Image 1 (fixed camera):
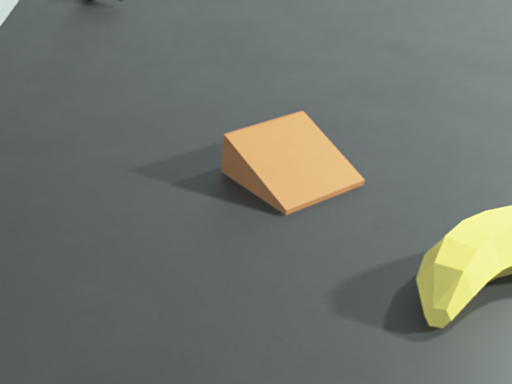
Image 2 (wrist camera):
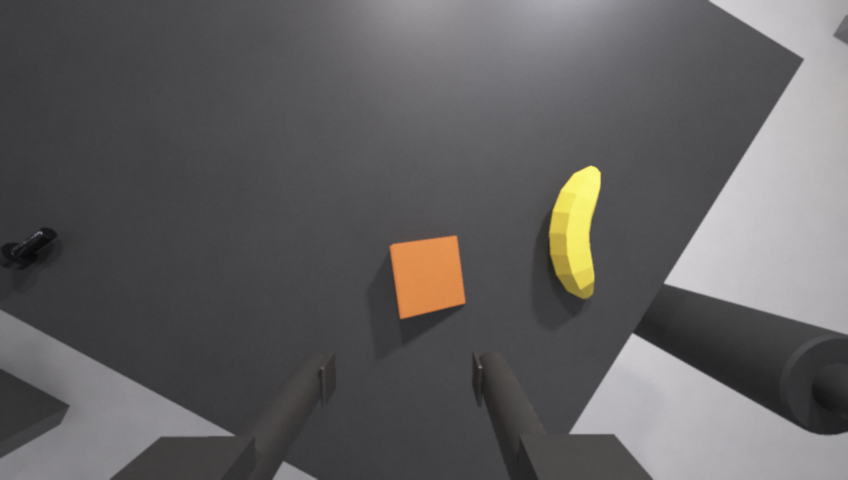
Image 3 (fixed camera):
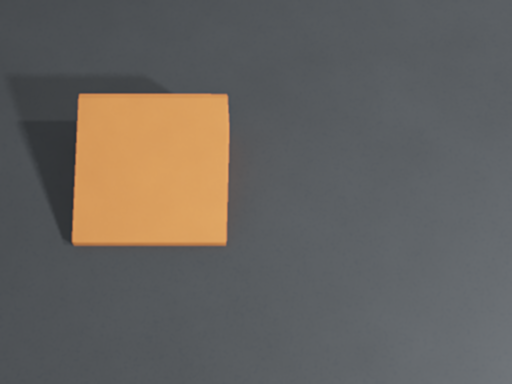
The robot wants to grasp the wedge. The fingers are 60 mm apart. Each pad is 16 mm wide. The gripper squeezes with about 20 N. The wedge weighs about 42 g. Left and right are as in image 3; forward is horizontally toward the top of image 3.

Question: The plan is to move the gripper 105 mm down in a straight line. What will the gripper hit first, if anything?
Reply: Nothing
